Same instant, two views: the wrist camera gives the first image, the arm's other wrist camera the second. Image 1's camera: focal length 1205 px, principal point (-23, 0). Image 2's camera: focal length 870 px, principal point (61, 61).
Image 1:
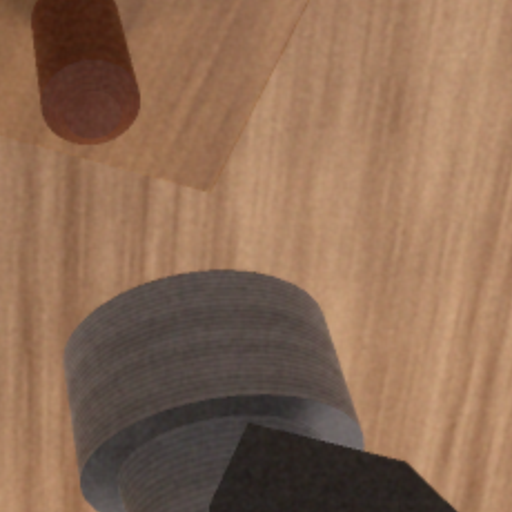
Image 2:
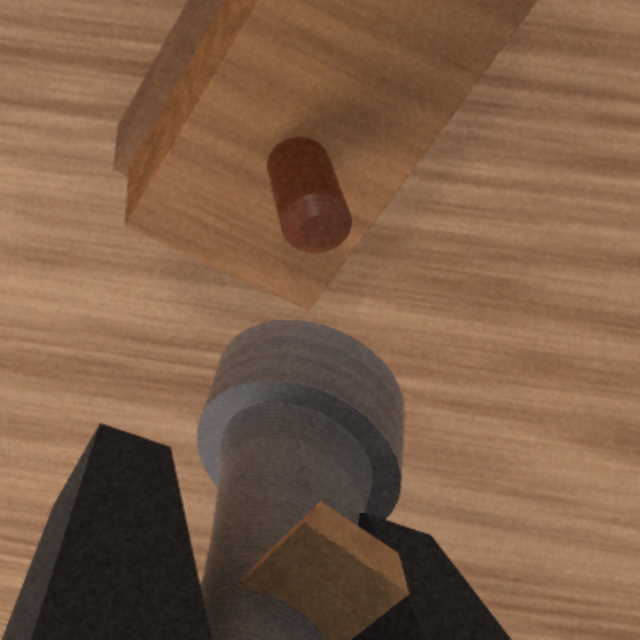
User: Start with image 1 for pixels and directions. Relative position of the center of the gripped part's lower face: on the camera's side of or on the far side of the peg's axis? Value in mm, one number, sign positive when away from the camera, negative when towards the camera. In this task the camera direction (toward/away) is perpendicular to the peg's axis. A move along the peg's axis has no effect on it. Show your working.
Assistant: Image 1: leading end at (192, 344), peg at (93, 115)
Image 2: leading end at (307, 393), peg at (318, 232)
Let g be the gap along the axis, d the offset away from image 1's camera, and s the offset to the right in image 1
s ≈ 3.7 mm
In image 1 it looks 16.7 mm out along the axis: 0.54 g + 0.84 d - 0.03 s = 16.7
In image 2 it looks 14.9 mm out along the axis: 0.56 g - 0.19 d + 0.81 s = 14.9
Solving: g = 23.0 mm, d = 5.2 mm
Answer: 5.2
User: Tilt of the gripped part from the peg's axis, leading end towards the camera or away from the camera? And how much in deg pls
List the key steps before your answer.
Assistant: Leading end at (192, 344)
10 mm back along its center line: (225, 484)
If it were straight, that would be at (221, 459)
The difference has a component of 31.1 px away from the camera
At about 11.35 px/mm, that's 31.1 / 11.35 = 2.7 mm
Its rear end leans asin(2.7 / 10) = 16° that way, so its leading end points towards the camera
Answer: Towards, 16°
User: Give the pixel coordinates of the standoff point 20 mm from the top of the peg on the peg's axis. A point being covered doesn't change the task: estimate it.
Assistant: (122, 269)
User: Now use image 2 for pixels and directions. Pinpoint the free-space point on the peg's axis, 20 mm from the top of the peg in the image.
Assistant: (352, 341)
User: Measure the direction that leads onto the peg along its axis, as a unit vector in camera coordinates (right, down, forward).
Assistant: [0.11, -0.37, 0.92]
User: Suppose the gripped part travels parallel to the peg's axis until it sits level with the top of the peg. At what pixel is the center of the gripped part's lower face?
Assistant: (278, 259)
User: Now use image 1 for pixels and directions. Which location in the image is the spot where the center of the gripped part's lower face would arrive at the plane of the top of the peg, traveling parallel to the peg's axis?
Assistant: (145, 153)
